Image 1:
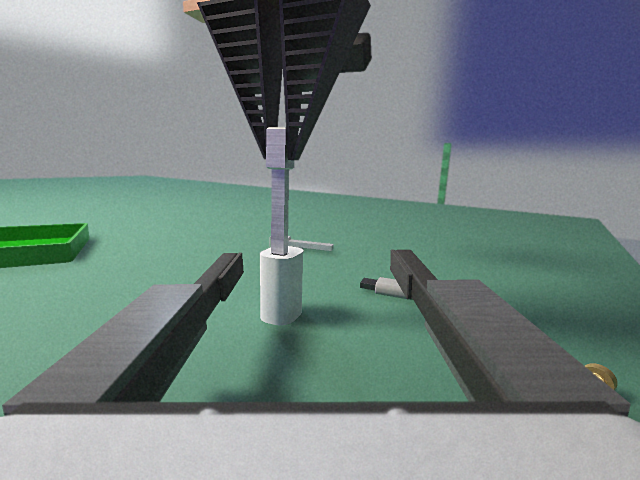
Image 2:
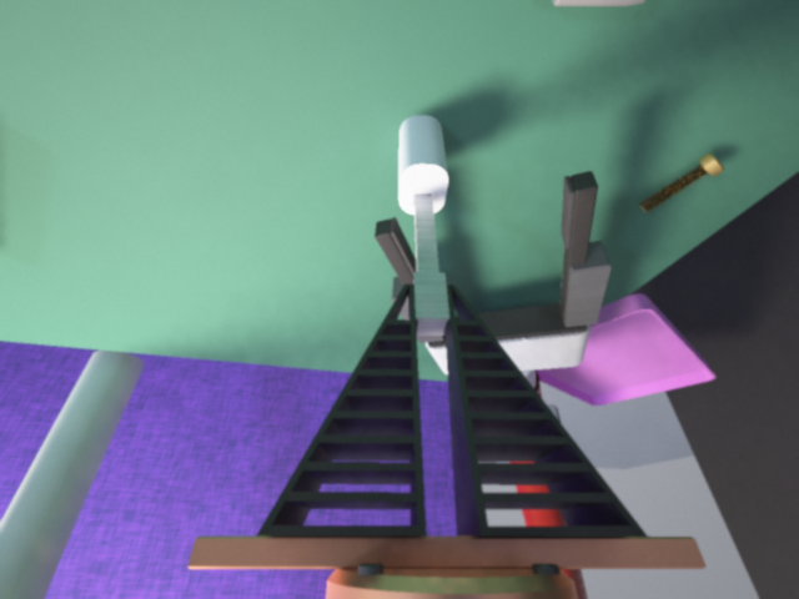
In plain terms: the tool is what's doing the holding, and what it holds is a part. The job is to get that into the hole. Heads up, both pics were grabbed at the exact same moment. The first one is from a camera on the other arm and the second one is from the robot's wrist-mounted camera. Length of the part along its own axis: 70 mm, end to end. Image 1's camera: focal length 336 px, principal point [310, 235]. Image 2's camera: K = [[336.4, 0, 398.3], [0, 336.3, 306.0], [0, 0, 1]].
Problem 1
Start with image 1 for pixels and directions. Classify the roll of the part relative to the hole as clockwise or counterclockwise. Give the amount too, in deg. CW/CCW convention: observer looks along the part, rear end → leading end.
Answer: 0 deg
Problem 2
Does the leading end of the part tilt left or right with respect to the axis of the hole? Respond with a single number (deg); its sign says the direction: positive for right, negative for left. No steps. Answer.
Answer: 0
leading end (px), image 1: [279, 253]
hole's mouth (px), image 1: [279, 253]
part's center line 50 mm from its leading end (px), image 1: [280, 166]
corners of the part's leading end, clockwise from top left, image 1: [271, 253], [275, 251], [287, 253], [283, 255]
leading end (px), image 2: [423, 199]
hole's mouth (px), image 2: [423, 199]
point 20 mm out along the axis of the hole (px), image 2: [425, 229]
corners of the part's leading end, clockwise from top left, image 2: [414, 194], [432, 194], [431, 204], [413, 203]
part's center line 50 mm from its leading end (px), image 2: [428, 283]
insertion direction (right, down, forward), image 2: [0.00, -0.83, 0.56]
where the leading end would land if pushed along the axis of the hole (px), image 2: [423, 199]
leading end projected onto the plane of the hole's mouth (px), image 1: [279, 253]
